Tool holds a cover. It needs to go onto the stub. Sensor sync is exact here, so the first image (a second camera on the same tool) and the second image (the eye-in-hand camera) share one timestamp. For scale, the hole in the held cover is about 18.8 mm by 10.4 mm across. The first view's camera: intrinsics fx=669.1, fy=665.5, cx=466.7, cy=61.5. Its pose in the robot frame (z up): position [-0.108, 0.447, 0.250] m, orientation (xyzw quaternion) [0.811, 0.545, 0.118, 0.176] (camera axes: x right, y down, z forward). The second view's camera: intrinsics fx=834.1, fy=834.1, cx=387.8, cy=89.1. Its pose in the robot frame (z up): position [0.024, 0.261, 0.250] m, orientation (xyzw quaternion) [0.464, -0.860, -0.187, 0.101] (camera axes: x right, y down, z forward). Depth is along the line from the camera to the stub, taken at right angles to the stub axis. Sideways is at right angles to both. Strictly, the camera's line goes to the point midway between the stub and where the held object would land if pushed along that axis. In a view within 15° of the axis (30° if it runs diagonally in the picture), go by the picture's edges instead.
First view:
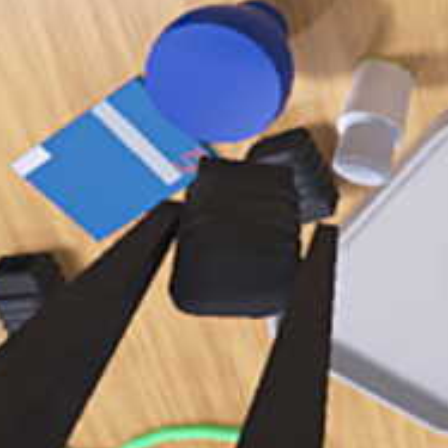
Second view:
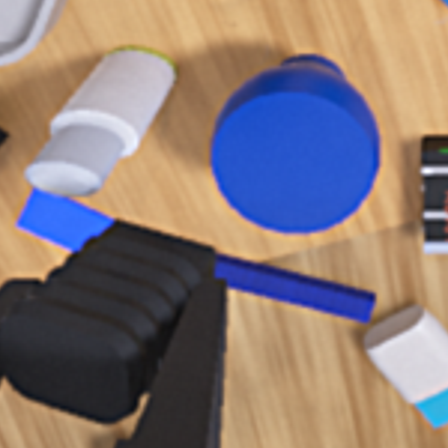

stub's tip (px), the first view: [360, 173]
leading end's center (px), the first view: [242, 182]
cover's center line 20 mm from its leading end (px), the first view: [239, 238]
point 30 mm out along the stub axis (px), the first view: [343, 241]
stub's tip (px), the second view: [60, 184]
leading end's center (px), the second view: [164, 261]
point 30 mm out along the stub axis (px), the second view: [5, 264]
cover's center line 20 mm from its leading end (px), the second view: [110, 318]
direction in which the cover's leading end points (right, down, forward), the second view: [0.26, -0.35, 0.90]
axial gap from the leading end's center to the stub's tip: 21 mm
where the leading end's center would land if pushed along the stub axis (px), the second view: [186, 207]
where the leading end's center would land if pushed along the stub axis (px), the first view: [265, 140]
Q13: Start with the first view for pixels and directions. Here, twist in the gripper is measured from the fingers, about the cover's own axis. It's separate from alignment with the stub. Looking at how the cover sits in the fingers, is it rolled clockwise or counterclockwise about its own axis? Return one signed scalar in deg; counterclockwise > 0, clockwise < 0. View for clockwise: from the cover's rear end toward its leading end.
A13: -9
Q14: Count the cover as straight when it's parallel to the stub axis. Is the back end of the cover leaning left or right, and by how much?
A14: Right, 15°
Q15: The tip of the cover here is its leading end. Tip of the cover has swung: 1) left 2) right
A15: 1
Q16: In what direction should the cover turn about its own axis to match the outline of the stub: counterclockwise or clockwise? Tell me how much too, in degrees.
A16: 1 deg clockwise
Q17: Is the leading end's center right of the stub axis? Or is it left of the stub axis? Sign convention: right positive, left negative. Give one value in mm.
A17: -29
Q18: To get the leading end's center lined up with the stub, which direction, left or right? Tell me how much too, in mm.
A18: 29 mm right
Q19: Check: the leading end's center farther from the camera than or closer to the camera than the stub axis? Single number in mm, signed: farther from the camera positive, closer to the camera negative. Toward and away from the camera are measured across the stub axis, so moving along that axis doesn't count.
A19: 0
